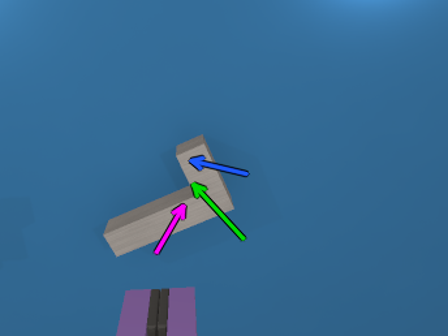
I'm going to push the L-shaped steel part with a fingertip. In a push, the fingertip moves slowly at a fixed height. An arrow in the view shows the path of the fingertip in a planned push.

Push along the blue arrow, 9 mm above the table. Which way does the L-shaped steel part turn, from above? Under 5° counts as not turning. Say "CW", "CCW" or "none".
CCW
